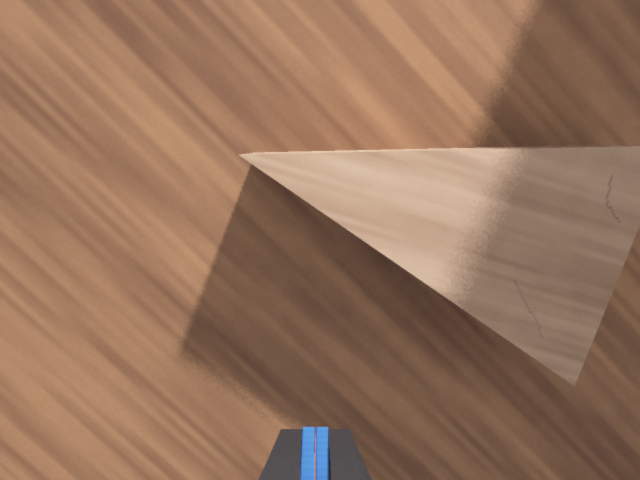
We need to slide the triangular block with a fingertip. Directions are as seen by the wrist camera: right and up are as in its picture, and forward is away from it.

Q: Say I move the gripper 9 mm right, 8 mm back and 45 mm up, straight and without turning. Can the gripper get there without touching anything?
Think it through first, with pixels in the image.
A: Path of the gripper's tip: (315, 445) to (368, 195)
Height above the table: 12 mm to 12 mm
After 31 mm, a finger hits the triangular block at (405, 269).
Answer: No
